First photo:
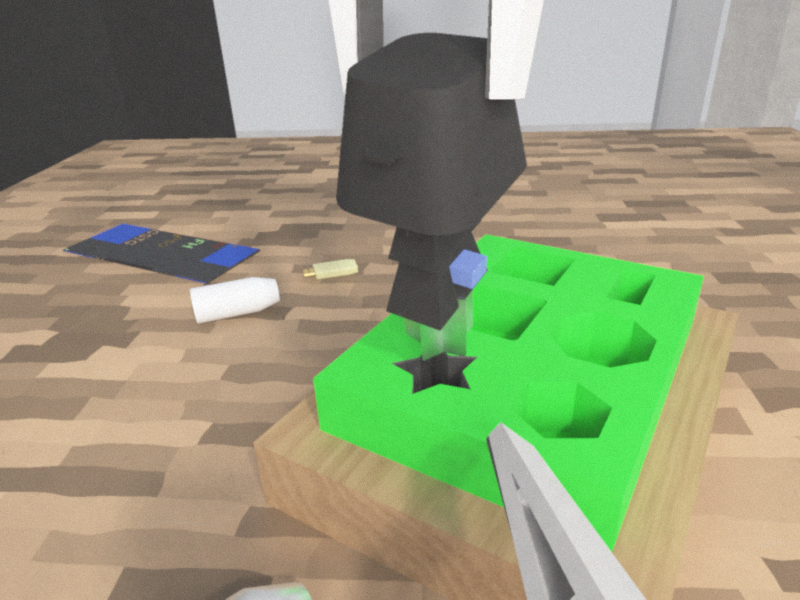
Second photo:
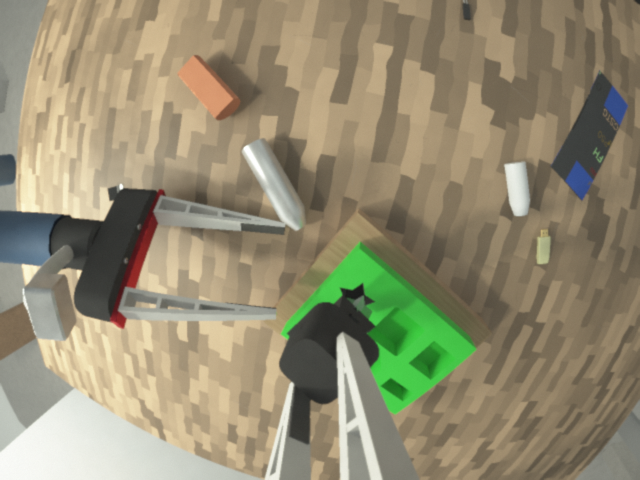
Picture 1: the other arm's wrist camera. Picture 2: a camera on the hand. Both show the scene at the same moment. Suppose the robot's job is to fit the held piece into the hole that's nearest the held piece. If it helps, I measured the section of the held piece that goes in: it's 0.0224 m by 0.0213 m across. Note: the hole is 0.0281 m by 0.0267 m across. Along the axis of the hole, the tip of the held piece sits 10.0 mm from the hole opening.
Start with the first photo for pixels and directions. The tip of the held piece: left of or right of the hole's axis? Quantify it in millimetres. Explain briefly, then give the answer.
Leading end at (440, 338), hole at (436, 368)
Gap along the axis ≈ 10.0 mm
Pushed straight in, it lands at (440, 363)
Its miss has a component of 4.4 px right
Scale that way ≈ 3.01 px/mm
Offset = 4.4 / 3.01 = 1.5 mm
=> 1.5 mm right

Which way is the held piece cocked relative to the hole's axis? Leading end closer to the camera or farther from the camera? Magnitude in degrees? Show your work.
If it were straight, the held piece would be seen about 57° from end-on
It's seen about 46° from end-on
Its back end leans 57 - 46 = 11° closer to the camera, so its leading end points farther from the camera
=> 11° farther

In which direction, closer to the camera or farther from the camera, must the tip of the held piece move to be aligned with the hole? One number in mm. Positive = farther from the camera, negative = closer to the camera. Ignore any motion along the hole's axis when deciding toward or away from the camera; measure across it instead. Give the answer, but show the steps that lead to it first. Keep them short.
The first photo: leading end at (440, 338), hole at (436, 368)
The second photo: leading end at (357, 307), hole at (355, 299)
Let g be the gap along the axis, d the offset away from the first photo's camera, and s the offset to the right in the first photo
s ≈ 1.5 mm
In the first photo it looks 9.5 mm out along the axis: 0.81 g + 0.58 d = 9.5
In the second photo it looks 2.2 mm across the axis (right is positive): 0.99 d - 0.13 s = 2.2
Solving: g = 10.0 mm, d = 2.4 mm
=> -2.4

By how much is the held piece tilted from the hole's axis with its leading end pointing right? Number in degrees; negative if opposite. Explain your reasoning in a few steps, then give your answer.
Leading end at (440, 338)
50 mm back along its center line: (434, 207)
If it were straight, that would be at (440, 191)
The difference has a component of 5.4 px left
At about 3.6 px/mm, that's 5.4 / 3.6 = 1.5 mm
Its back end leans asin(1.5 / 50) = 2° that way, so its leading end points right
=> 2

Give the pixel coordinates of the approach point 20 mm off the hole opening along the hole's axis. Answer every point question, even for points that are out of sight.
(436, 316)

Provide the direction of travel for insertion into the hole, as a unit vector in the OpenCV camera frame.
[0.04, 0.87, 0.49]

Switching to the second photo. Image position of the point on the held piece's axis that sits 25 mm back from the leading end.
(348, 321)

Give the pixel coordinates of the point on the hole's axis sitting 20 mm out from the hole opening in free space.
(353, 311)

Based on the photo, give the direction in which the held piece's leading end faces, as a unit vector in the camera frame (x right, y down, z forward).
[0.33, -0.16, 0.93]

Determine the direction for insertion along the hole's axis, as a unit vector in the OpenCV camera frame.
[0.15, -0.23, 0.96]

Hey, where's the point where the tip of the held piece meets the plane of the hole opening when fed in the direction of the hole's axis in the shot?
(357, 302)

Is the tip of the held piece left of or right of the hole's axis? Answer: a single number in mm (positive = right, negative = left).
2.2

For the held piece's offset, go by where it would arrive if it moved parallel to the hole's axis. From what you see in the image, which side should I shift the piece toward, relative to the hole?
The left
